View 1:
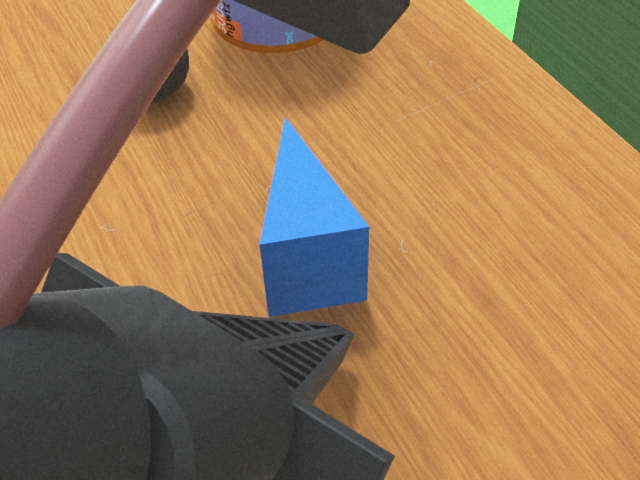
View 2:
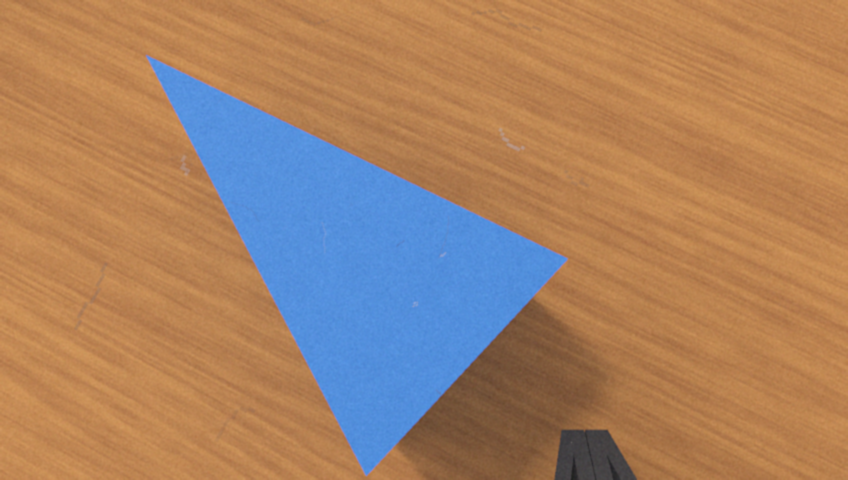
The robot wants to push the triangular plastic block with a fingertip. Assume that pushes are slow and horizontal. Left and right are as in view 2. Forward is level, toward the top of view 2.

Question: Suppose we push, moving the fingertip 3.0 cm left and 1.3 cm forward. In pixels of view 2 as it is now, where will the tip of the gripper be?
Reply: [411, 375]

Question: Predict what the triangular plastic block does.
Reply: It slides, and turns clockwise by about 10° (seen from above).
